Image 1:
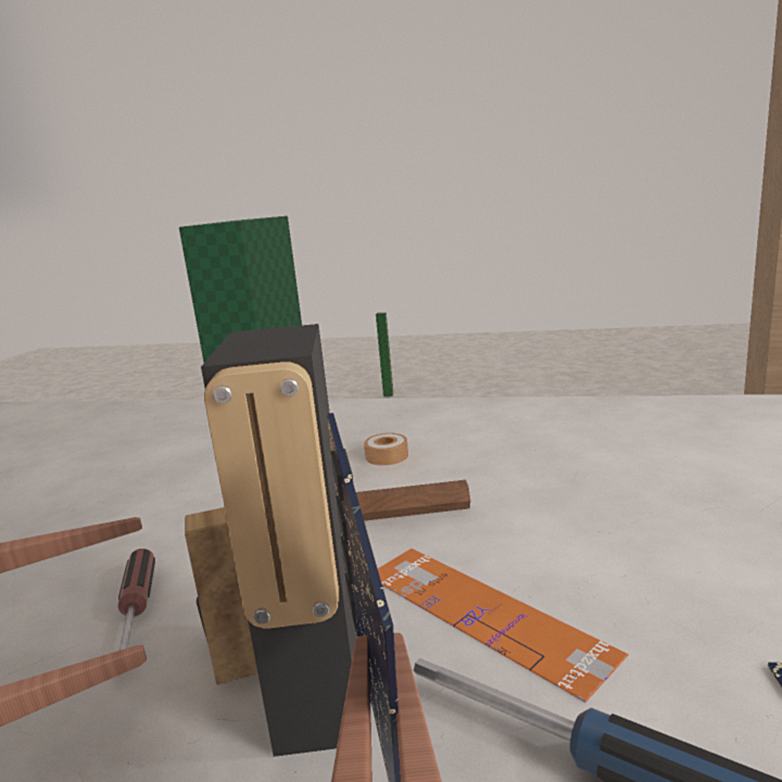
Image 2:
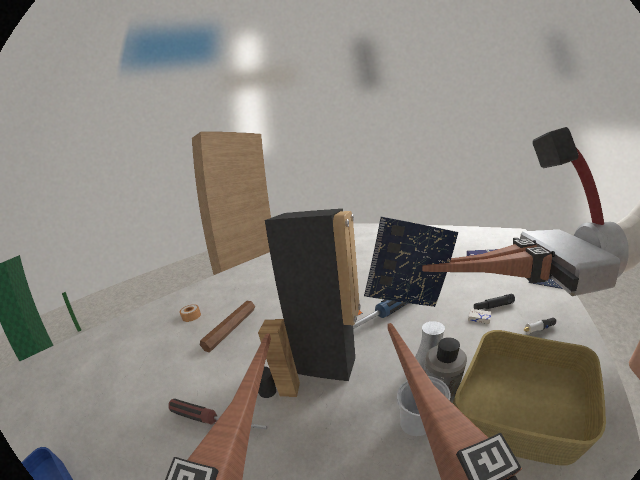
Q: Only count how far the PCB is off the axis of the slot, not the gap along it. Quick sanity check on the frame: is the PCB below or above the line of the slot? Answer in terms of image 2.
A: Above
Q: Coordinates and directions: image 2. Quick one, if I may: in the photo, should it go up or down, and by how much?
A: Down, 7.9 mm
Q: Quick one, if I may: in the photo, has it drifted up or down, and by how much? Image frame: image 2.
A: Up, 7.9 mm
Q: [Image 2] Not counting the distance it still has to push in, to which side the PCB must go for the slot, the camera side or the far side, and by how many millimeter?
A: To the camera side, 20.5 mm.
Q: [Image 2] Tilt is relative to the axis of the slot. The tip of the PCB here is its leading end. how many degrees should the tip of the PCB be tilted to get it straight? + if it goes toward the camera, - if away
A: -13°
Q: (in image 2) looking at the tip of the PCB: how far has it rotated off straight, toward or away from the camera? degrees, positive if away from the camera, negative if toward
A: -13°
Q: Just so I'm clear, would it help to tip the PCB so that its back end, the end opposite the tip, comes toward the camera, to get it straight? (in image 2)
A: Yes
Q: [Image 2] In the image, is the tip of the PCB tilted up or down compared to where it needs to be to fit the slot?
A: up
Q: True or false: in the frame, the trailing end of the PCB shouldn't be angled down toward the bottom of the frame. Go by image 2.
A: True
